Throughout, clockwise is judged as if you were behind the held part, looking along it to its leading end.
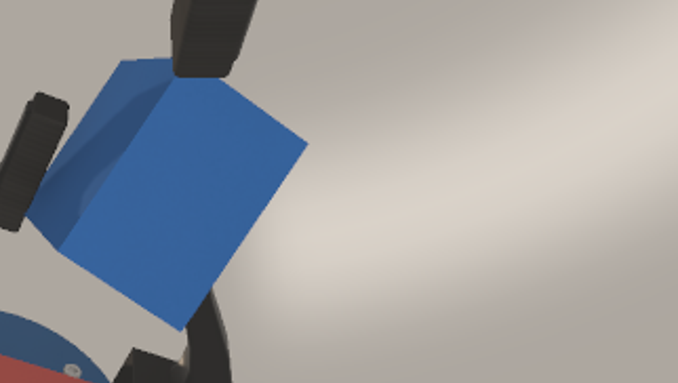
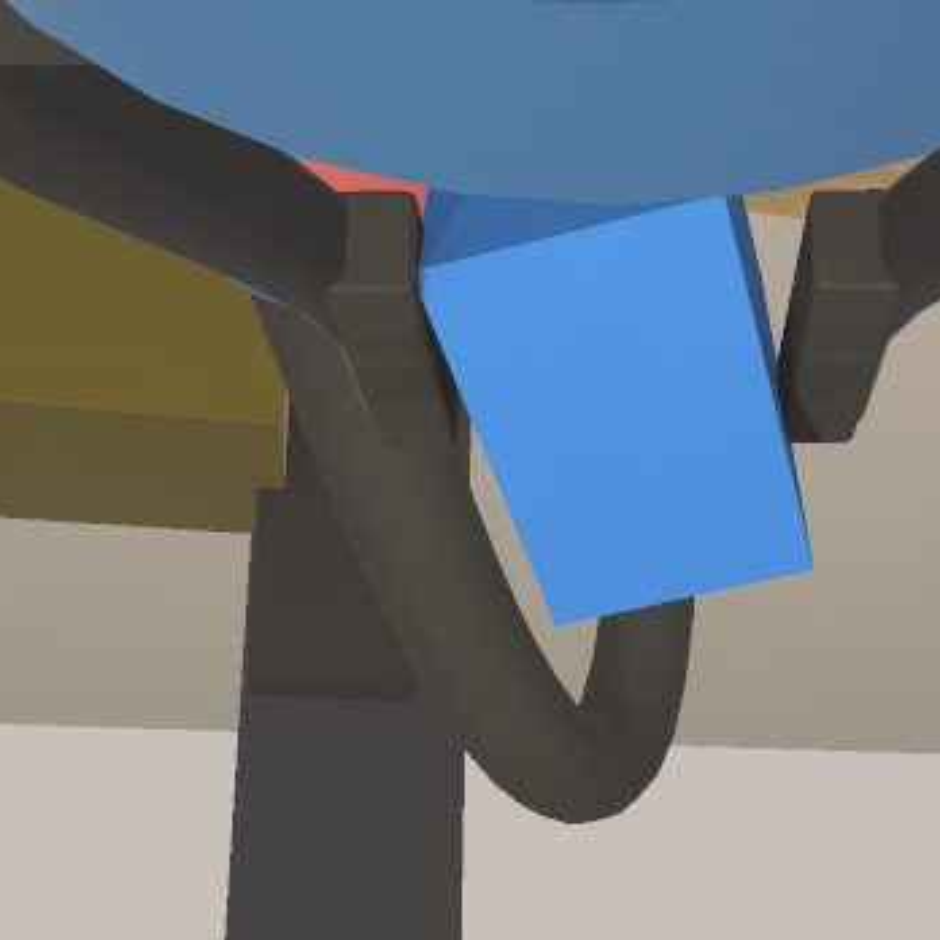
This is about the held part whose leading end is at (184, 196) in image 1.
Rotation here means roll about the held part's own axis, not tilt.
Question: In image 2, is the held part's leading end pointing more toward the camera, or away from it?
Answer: Away

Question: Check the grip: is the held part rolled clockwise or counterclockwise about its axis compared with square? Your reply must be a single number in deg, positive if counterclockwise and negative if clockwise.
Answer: 15

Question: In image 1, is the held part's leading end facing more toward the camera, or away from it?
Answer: Toward

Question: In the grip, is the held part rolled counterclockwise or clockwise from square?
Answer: Counterclockwise
